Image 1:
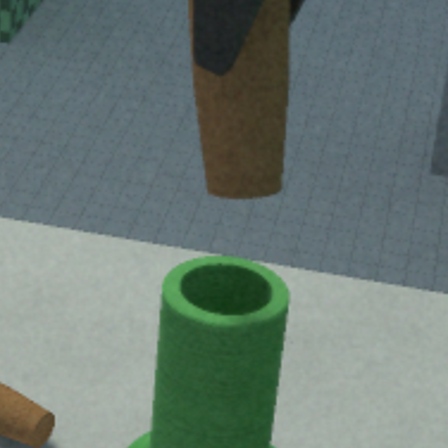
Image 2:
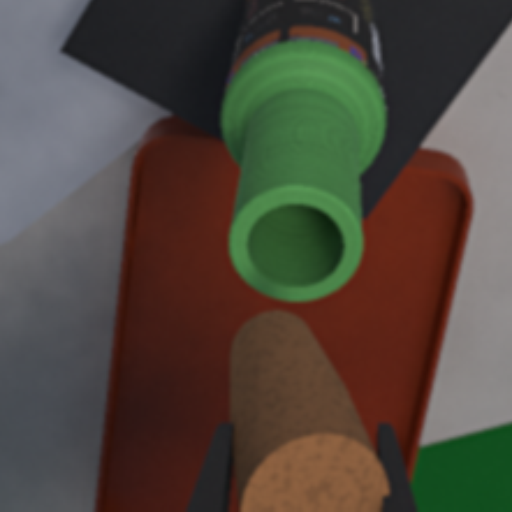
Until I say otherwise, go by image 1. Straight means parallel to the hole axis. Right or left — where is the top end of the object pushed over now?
It is pushed over to the left.

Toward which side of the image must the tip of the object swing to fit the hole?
Left

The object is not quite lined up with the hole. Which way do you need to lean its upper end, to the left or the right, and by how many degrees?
To the right, 7.5°

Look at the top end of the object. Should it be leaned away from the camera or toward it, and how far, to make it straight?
Toward the camera, 15.9 degrees

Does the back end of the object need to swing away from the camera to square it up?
No

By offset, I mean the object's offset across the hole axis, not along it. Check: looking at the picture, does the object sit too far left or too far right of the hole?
Too far right

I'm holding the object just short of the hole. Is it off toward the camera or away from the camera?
It's off toward the camera.

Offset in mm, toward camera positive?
3.9 mm
